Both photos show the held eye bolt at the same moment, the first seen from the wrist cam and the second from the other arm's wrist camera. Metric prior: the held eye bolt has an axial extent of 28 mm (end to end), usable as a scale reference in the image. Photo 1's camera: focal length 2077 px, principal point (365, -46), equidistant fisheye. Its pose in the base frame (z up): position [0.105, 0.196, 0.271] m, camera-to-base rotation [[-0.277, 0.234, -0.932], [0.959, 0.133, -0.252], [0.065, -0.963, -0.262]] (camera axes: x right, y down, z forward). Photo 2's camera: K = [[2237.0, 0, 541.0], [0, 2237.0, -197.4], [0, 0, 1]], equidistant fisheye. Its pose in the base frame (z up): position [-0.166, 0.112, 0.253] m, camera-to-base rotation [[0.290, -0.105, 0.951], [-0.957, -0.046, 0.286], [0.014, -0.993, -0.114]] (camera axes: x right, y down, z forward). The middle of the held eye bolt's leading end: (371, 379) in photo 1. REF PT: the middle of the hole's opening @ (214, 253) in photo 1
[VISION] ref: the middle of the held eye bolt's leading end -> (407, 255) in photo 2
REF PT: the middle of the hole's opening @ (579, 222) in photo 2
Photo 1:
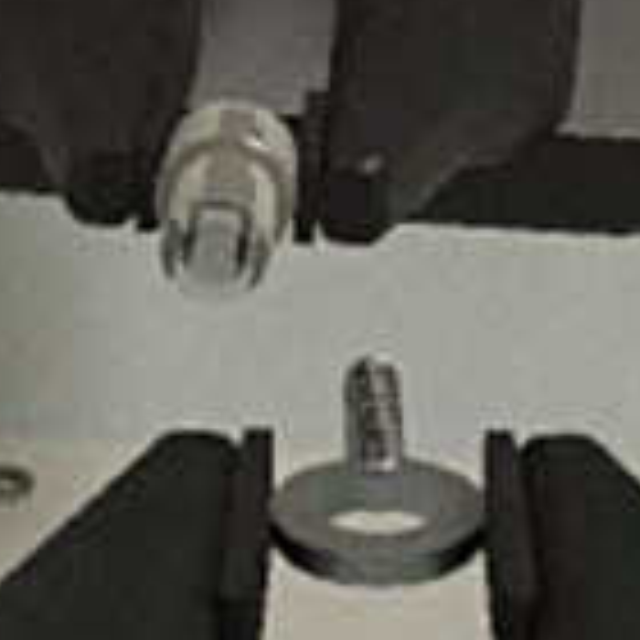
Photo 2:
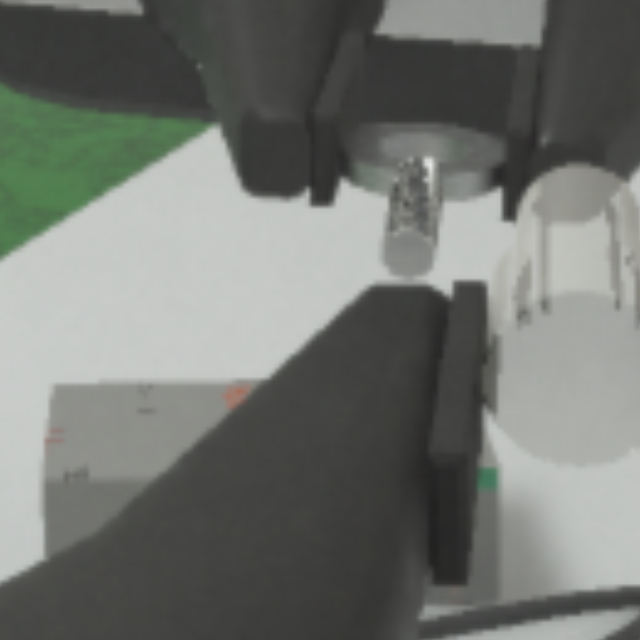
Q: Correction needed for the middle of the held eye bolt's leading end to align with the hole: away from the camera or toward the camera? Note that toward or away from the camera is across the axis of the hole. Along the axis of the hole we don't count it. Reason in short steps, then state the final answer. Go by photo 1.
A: Photo 1: tip at (371, 379), hole at (214, 253)
Photo 2: tip at (407, 255), hole at (579, 222)
Let g be the gap along the axis, d the offset away from photo 1's camera, and s the offset to the right in photo 1
s ≈ 12.0 mm
In photo 1 it looks 6.9 mm out along the axis: 0.33 g + 0.94 d - 0.11 s = 6.9
In photo 2 it looks -2.2 mm out along the axis: 0.37 g - 0.93 d + 0.02 s = -2.2
Solving: g = 8.2 mm, d = 5.9 mm
Final answer: toward
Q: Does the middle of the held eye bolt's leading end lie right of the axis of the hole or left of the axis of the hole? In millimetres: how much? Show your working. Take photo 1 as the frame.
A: Tip at (371, 379), hole at (214, 253)
Gap along the axis ≈ 8.2 mm
Pushed straight in, it lands at (369, 338)
Its miss has a component of 160.9 px right
Scale that way ≈ 13.4 px/mm
Offset = 160.9 / 13.4 = 12.0 mm
Final answer: right, 12.0 mm
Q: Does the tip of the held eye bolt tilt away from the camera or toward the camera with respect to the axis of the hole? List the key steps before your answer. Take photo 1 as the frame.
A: If it were straight, the held eye bolt would be seen about 22° from end-on
It's seen about 25° from end-on
Its rear end leans 25 - 22 = 3° away from the camera, so its tip points toward the camera
Final answer: toward
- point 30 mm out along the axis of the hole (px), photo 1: (184, 411)
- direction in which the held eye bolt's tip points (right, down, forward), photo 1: [-0.02, -0.22, 0.97]
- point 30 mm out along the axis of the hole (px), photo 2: (576, 80)
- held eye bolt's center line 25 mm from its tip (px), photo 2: (424, 147)
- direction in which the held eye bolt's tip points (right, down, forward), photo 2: [0.00, 0.16, -0.99]
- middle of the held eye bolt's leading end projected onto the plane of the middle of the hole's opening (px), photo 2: (399, 302)
